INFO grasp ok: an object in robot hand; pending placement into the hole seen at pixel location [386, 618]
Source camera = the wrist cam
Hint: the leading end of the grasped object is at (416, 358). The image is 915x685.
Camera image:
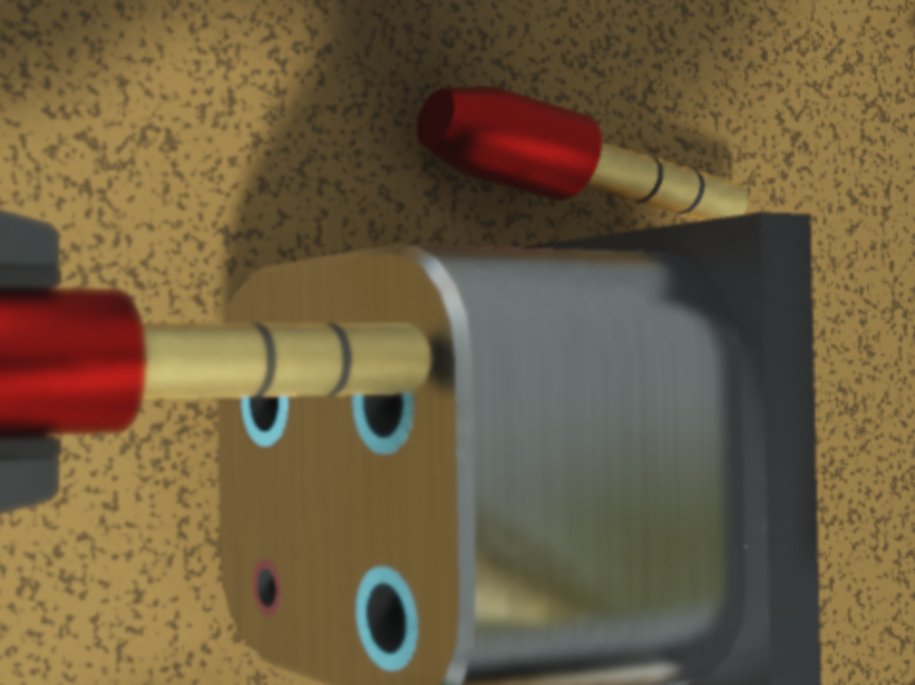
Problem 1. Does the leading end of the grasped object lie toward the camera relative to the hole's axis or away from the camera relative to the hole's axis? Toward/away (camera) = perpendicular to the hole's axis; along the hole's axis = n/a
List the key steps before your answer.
Tip at (416, 358), hole at (386, 618)
Gap along the axis ≈ 1.2 mm
Pushed straight in, it lands at (427, 358)
Its miss has a component of 59.5 px toward the camera
Scale that way ≈ 6.4 px/mm
Offset = 59.5 / 6.4 = 9.3 mm
=> toward
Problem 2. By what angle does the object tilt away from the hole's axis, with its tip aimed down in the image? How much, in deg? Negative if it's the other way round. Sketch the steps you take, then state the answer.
Tip at (416, 358)
30 mm back along its center line: (115, 361)
If it were straight, that would be at (114, 359)
The difference has a component of 2.1 px down in the image
At about 11.92 px/mm, that's 2.1 / 11.92 = 0.2 mm
Its tail end leans asin(0.2 / 30) = 0° that way
=> 0
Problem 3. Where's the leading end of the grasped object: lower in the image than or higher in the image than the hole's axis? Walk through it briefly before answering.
Tip at (416, 358), hole at (386, 618)
Gap along the axis ≈ 1.2 mm
Pushed straight in, it lands at (427, 358)
Its miss has a component of 257.8 px up in the image
Scale that way ≈ 10.73 px/mm
Offset = 257.8 / 10.73 = 24.0 mm
=> higher
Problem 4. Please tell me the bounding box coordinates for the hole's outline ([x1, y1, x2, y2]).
[365, 582, 407, 654]
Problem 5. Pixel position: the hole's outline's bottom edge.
(388, 654)
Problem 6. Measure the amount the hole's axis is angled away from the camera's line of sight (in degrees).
56 degrees
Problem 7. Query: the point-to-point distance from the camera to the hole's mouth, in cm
13.9 cm
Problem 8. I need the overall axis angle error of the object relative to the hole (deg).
1 degree
